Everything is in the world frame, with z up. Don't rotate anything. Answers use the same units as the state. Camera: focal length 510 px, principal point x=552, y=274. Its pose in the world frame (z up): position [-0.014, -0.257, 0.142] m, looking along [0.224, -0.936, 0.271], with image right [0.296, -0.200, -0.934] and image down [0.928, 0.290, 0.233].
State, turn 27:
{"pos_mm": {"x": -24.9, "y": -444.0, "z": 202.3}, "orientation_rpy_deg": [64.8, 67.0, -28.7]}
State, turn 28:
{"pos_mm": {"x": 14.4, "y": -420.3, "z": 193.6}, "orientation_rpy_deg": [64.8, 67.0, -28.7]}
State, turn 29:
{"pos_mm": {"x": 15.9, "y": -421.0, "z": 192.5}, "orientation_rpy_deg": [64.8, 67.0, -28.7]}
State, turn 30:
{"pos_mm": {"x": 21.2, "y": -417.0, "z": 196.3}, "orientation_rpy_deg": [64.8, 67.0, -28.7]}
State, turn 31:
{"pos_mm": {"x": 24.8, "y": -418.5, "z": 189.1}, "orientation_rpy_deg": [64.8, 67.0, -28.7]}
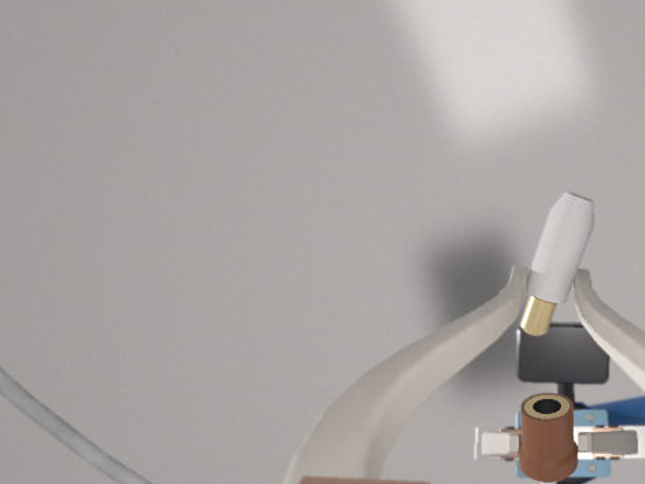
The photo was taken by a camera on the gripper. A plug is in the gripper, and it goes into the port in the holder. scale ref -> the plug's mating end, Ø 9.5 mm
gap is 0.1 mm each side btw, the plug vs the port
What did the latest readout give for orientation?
[64.8, 67.0, -28.7]
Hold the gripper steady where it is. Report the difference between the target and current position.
{"x": 0.0, "y": 0.0, "z": 0.0}
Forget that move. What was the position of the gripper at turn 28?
{"x": 14.4, "y": -420.3, "z": 193.6}
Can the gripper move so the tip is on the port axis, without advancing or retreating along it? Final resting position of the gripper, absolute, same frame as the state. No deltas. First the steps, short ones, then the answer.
Now at {"x": 24.8, "y": -418.5, "z": 189.1}
Move by {"x": 1.6, "y": 5.8, "z": -5.4}
x: 24.8 + 1.6 = 26.4
y: -418.5 + 5.8 = -412.7
z: 189.1 - 5.4 = 183.7
So: {"x": 26.4, "y": -412.7, "z": 183.7}
